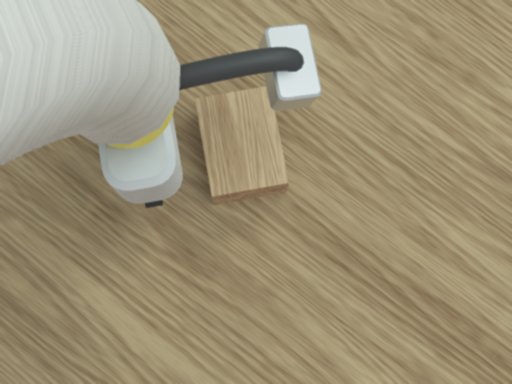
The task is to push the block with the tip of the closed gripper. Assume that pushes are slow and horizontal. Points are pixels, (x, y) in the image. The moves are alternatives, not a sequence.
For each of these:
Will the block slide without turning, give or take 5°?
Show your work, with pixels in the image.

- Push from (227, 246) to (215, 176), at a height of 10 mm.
Center of mass: (241, 146)
Looking along the push, its line passes 25 mm left of the center of mass.
Pushing on the left turns it clockwise.
Answer: No

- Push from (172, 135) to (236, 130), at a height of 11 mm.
Center of mass: (241, 146)
Looking along the push, its line passes 16 mm left of the center of mass.
Pushing on the left turns it clockwise.
Answer: No

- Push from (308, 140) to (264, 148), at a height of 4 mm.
Center of mass: (241, 146)
Looking along the push, its line passes 1 mm left of the center of mass.
That leaves almost no lever to turn it.
Answer: Yes

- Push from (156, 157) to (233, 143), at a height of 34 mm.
Center of mass: (241, 146)
The line of the push goes through the center of mass.
That leaves almost no lever to turn it.
Answer: Yes

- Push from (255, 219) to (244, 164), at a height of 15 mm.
Center of mass: (241, 146)
The line of the push goes through the center of mass.
That leaves almost no lever to turn it.
Answer: Yes

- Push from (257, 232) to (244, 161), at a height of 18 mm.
Center of mass: (241, 146)
The line of the push goes through the center of mass.
That leaves almost no lever to turn it.
Answer: Yes
